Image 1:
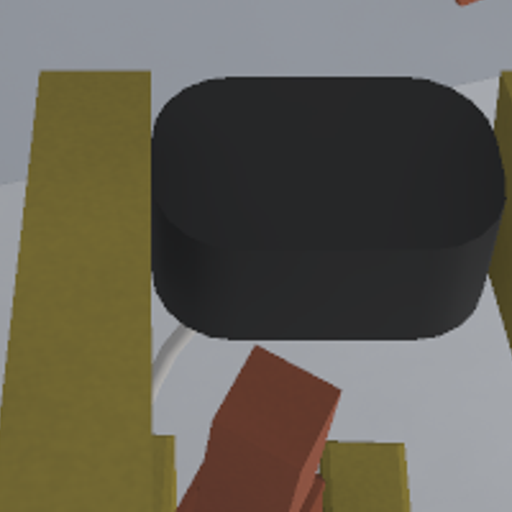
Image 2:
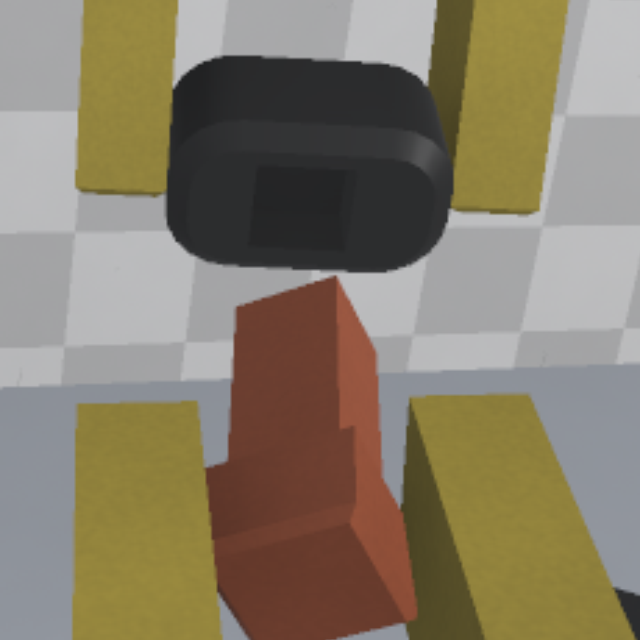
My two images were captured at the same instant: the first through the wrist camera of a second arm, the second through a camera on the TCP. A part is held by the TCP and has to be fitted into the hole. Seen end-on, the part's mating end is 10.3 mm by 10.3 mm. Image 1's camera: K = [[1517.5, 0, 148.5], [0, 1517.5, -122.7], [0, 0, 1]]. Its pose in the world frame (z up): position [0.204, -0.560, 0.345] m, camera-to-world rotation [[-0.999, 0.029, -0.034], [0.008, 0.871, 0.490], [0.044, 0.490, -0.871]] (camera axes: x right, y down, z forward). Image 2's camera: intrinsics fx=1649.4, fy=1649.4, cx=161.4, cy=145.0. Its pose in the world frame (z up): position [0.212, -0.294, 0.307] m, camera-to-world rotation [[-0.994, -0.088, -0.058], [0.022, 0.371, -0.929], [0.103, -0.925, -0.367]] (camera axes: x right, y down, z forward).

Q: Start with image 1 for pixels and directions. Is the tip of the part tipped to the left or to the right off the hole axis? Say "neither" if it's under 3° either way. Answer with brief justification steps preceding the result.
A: Tip at (277, 405)
20 mm back along its center line: (254, 493)
If it were straight, that would be at (267, 498)
The difference has a component of 13.5 px to the left
At about 8.91 px/mm, that's 13.5 / 8.91 = 1.5 mm
Its back end leans asin(1.5 / 20) = 4° that way, so its tip points to the right
Answer: right

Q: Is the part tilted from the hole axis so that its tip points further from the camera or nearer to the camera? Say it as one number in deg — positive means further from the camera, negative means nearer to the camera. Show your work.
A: Tip at (277, 405)
20 mm back along its center line: (254, 493)
If it were straight, that would be at (267, 498)
The difference has a component of 2.8 px further from the camera
At about 8.45 px/mm, that's 2.8 / 8.45 = 0.3 mm
Its back end leans asin(0.3 / 20) = 1° that way, so its tip points nearer to the camera
Answer: -1

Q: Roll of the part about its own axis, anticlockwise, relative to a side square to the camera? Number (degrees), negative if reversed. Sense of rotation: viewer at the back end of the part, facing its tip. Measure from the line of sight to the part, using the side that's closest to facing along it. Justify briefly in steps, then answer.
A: Across its tip, its midline runs from (234, 381) to (322, 429)
Square to the camera, that would run from (230, 390) to (325, 420)
So it's rolled about 12° anticlockwise
Answer: +12

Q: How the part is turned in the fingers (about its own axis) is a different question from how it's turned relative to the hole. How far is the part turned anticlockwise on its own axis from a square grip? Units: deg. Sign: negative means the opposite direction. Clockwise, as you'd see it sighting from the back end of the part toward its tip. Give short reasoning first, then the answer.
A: Across its tip, its midline runs from (234, 381) to (322, 429)
Square in the fingers, that would run from (228, 400) to (326, 409)
So it's rolled about 26° anticlockwise
Answer: +26

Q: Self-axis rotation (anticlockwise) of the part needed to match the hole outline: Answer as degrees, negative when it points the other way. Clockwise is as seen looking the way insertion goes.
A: -29

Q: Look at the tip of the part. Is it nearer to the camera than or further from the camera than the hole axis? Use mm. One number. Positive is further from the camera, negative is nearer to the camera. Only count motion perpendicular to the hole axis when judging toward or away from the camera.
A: -1.8

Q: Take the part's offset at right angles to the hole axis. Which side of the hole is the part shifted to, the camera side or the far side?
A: The camera side, 1.8 mm.

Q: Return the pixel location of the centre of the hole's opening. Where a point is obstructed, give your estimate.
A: (303, 267)

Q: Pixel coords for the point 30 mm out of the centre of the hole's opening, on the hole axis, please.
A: (285, 429)

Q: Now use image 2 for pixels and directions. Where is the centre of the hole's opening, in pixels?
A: (302, 209)

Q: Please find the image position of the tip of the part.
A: (306, 329)

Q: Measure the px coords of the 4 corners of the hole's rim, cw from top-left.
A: (257, 165), (358, 170), (345, 251), (247, 246)

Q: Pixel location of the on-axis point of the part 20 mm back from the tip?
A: (306, 482)

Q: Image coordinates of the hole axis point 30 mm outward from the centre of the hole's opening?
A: (325, 397)

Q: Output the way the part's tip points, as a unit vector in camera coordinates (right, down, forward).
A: [0.07, -0.57, 0.82]

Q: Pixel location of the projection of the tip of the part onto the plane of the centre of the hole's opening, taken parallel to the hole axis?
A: (291, 196)

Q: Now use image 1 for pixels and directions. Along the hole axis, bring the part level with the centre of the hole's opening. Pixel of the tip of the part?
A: (291, 281)

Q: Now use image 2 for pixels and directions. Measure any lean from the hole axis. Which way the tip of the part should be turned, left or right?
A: It should be turned to the left.

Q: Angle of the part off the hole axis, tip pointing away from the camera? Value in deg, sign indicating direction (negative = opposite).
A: -1

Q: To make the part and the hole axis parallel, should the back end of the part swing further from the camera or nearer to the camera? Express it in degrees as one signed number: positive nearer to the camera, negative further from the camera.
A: +1
